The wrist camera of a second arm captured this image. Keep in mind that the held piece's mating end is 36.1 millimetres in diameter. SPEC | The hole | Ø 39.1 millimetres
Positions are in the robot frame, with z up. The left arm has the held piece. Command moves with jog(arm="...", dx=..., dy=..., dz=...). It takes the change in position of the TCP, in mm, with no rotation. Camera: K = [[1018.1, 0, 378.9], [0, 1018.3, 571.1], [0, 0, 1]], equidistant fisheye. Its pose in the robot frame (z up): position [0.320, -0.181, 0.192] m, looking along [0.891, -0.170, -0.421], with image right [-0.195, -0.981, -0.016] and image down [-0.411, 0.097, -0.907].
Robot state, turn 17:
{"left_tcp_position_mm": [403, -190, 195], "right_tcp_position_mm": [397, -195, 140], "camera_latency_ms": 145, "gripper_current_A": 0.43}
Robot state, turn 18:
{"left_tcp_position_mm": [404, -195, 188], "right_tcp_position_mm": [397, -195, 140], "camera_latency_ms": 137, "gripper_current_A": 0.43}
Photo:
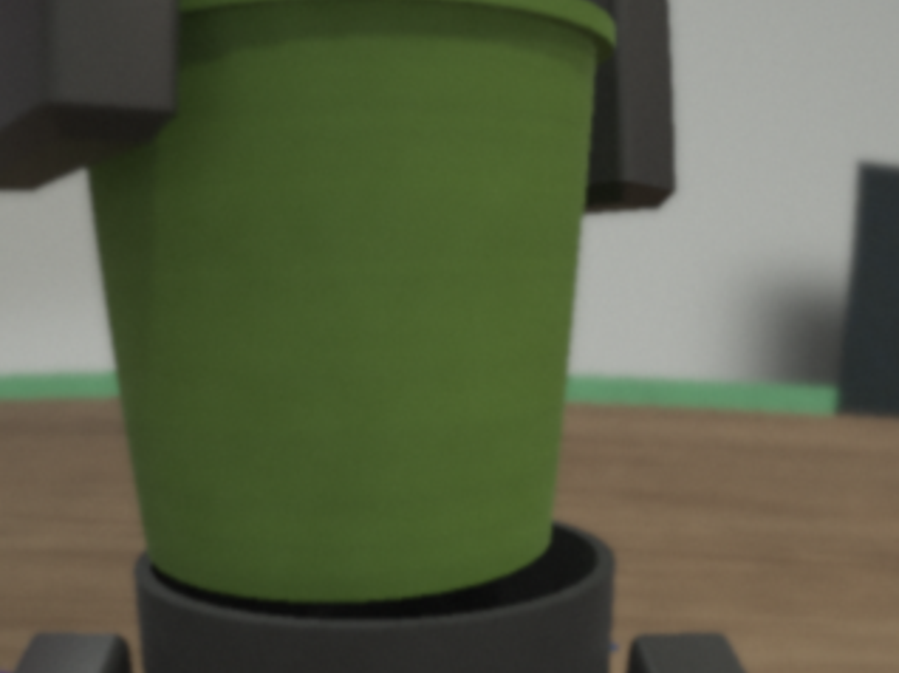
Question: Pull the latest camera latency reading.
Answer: 137 ms
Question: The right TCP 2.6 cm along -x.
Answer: jog(arm="right", dx=-26, dy=0, dz=0)
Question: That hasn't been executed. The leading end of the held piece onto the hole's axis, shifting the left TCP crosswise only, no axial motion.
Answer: jog(arm="left", dx=-3, dy=-2, dz=0)
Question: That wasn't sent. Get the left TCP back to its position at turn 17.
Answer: jog(arm="left", dx=-1, dy=5, dz=7)
